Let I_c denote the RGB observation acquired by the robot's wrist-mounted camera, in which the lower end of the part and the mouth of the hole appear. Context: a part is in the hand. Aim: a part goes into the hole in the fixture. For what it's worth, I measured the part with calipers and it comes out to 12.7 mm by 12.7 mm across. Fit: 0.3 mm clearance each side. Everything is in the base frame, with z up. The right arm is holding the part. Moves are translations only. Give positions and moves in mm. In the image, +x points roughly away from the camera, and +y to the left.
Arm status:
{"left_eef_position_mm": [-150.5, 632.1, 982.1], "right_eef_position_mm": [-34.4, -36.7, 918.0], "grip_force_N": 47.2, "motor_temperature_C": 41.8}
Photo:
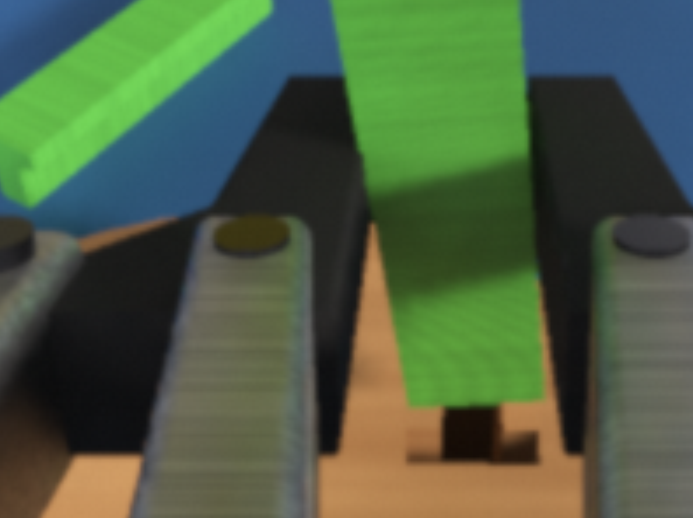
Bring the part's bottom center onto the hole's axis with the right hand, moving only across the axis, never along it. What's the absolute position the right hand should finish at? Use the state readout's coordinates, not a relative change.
[-34.4, -36.7, 918.0]

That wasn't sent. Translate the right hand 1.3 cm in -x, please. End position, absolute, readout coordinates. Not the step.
[-47.4, -36.7, 918.0]
